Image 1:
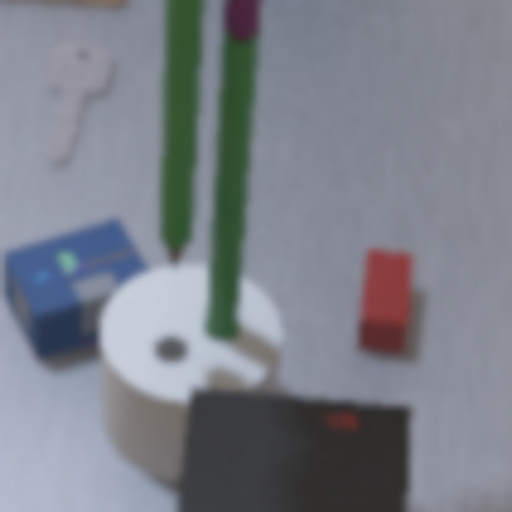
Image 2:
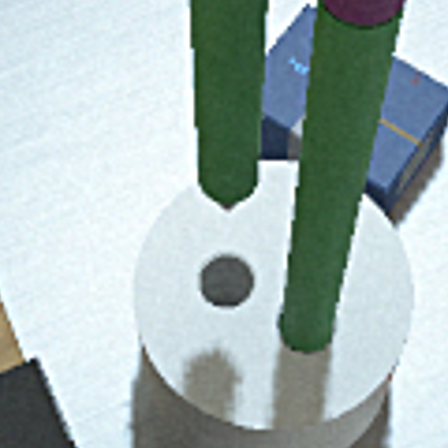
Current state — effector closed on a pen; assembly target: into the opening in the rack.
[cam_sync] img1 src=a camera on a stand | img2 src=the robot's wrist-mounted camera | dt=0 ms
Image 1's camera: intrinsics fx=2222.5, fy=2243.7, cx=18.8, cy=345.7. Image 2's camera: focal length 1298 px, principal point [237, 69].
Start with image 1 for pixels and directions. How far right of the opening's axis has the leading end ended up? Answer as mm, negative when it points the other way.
0.1

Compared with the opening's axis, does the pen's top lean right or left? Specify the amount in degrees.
0.0°

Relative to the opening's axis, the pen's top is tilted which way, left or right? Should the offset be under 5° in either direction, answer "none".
none

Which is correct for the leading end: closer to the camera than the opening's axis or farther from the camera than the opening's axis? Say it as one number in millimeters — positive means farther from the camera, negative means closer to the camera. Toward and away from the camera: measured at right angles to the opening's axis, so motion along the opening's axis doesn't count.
0.3

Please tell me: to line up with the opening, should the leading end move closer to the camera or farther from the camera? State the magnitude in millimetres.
Closer, 0.3 mm
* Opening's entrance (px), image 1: [171, 348]
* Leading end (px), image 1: [174, 268]
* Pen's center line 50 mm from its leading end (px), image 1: [180, 126]
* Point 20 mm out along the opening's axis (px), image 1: [173, 298]
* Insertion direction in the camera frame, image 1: [0.03, 0.66, 0.75]
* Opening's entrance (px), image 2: [226, 280]
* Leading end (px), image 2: [228, 209]
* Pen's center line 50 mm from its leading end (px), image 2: [228, 43]
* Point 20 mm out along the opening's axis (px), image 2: [226, 237]
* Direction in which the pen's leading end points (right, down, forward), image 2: [-0.01, 0.49, 0.87]
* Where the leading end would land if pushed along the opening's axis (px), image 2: [228, 280]
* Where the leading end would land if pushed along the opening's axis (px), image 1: [171, 348]

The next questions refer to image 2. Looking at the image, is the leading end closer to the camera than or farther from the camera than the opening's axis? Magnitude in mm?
Farther, 0.1 mm
